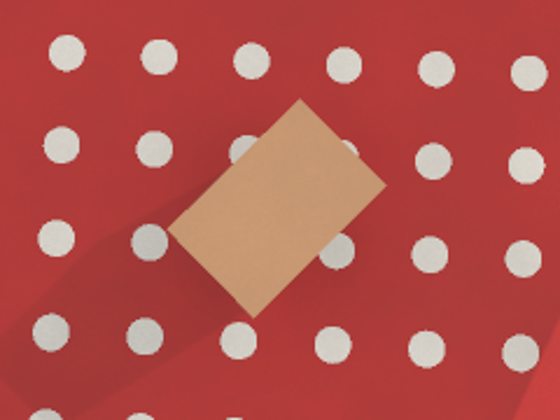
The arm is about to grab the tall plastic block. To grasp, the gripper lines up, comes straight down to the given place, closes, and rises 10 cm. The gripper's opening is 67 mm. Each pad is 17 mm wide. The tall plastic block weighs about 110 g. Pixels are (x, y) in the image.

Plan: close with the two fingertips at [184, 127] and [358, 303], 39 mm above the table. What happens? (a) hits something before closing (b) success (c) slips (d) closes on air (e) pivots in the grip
b
